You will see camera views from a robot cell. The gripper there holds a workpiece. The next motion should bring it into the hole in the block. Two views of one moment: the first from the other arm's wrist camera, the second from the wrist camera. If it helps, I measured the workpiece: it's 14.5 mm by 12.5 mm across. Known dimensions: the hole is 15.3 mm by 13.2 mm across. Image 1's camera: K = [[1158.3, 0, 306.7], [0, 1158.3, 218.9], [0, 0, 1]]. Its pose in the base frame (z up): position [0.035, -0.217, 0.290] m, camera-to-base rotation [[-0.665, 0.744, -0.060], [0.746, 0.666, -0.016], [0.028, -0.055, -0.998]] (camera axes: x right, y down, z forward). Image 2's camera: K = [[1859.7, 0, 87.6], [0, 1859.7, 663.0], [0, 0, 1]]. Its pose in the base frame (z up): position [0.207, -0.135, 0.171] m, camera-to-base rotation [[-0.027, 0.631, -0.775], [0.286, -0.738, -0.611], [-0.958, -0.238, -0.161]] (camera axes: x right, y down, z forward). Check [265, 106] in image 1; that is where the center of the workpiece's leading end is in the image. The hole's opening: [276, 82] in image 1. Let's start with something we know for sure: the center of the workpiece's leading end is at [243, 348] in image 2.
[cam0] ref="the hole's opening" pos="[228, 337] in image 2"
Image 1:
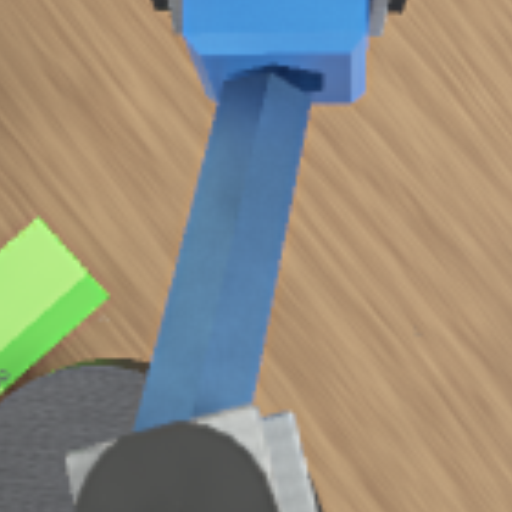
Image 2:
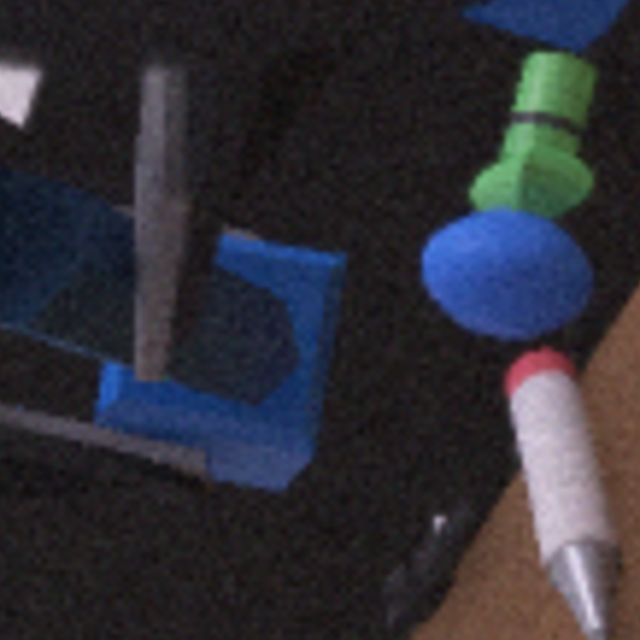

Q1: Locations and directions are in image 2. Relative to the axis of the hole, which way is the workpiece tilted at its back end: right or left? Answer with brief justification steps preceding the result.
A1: Tip at [243, 348]
50 mm back along its center line: [66, 271]
If it were straight, that would be at [304, 222]
The difference has a component of 234.7 px left
At about 11.16 px/mm, that's 234.7 / 11.16 = 21.0 mm
Its back end leans asin(21.0 / 50) = 25° that way, so its tip points right
Answer: Left

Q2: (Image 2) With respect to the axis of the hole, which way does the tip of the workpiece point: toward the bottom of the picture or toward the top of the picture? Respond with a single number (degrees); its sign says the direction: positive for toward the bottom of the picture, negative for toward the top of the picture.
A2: -4

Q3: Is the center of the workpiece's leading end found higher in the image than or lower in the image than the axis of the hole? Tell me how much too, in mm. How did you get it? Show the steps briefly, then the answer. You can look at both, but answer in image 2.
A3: Tip at [243, 348], hole at [228, 337]
Gap along the axis ≈ 2.9 mm
Pushed straight in, it lands at [240, 353]
Its miss has a component of 16.4 px toward the bottom of the picture
Scale that way ≈ 8.47 px/mm
Offset = 16.4 / 8.47 = 1.9 mm
Answer: Lower, 1.9 mm
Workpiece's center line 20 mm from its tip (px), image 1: [239, 220]
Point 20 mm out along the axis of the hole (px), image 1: [276, 222]
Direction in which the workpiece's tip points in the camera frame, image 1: [0.15, -0.81, 0.57]
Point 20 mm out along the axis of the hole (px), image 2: [247, 294]
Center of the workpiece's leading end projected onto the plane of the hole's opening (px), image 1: [265, 86]

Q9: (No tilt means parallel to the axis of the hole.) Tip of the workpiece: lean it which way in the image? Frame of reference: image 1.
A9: Left

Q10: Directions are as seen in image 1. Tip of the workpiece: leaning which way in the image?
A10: Right
